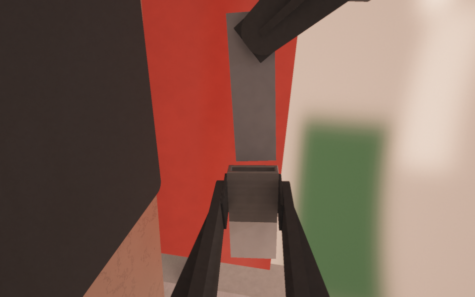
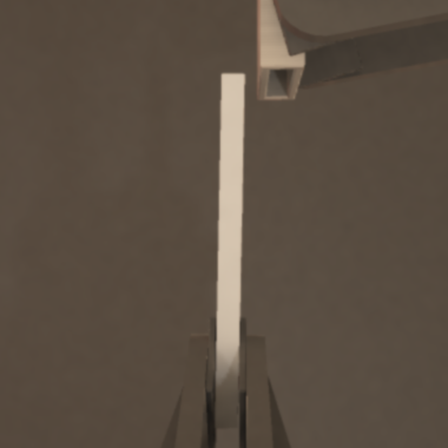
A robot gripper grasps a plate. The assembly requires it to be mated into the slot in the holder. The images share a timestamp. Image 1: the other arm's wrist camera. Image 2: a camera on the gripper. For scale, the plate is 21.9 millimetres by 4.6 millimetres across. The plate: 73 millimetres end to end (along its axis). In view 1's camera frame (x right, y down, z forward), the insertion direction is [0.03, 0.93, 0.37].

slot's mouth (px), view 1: [252, 168]
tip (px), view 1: [256, 159]
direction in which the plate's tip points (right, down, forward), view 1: [0.06, 0.93, 0.35]
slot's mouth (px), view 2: [279, 85]
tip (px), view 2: [233, 86]
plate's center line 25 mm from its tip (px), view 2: [231, 198]
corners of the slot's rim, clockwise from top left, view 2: [269, 70], [294, 69], [286, 98], [266, 98]
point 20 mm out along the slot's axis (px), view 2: [279, 174]
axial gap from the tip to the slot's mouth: 1 mm
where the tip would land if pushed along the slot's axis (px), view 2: [233, 84]
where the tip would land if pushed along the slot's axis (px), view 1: [256, 160]
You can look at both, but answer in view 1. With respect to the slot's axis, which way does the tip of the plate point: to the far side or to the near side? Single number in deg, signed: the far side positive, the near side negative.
-1
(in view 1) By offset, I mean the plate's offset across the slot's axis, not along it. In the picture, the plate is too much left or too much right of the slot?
Too much right
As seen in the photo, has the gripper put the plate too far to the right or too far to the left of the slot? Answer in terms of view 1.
It has put it too far to the right.
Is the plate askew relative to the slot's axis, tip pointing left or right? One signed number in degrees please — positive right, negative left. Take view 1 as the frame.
2
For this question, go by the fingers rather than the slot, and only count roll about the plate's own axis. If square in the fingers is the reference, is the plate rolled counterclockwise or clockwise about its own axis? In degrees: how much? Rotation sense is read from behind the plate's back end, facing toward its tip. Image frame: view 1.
0°
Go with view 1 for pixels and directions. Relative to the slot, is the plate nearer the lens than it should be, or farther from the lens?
Farther
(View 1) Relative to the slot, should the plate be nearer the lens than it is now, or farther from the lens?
Nearer
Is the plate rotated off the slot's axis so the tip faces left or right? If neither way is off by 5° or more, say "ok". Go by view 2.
ok
